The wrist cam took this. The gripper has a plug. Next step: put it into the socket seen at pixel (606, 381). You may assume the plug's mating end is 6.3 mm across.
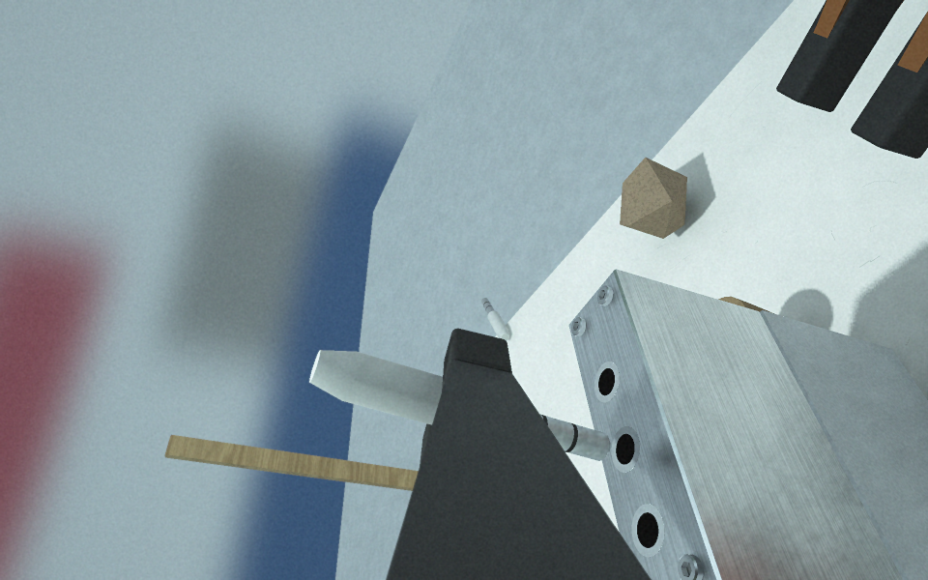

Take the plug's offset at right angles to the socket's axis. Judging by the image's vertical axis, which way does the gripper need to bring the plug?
Up
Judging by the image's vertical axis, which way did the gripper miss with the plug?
Down
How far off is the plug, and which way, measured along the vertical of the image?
15.3 mm toward the bottom
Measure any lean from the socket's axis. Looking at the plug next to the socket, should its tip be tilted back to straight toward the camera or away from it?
Its tip should be tilted back away from the camera.
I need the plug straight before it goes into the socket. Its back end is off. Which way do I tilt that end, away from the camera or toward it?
Toward the camera.
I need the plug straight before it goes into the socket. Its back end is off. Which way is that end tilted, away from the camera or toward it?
Away from the camera.
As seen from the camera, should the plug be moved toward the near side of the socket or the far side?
far
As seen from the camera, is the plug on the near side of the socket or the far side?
near
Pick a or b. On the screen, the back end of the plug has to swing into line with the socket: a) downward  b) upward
a
